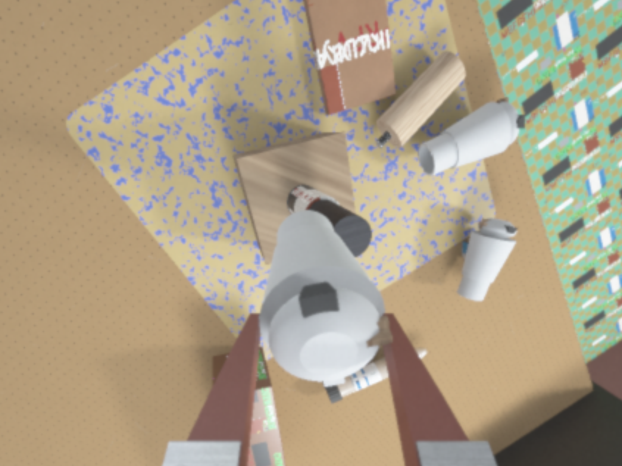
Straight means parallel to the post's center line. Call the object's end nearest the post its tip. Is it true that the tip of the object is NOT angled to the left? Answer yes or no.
yes

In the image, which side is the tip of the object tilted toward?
Right

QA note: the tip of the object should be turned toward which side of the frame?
Left

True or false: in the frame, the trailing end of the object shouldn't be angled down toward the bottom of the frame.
True

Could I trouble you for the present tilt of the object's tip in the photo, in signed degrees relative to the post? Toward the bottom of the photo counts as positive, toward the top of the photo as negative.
-10°

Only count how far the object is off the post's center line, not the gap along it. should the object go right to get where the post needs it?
yes

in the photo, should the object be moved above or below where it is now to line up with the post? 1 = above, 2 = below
2

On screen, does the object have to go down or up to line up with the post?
Down
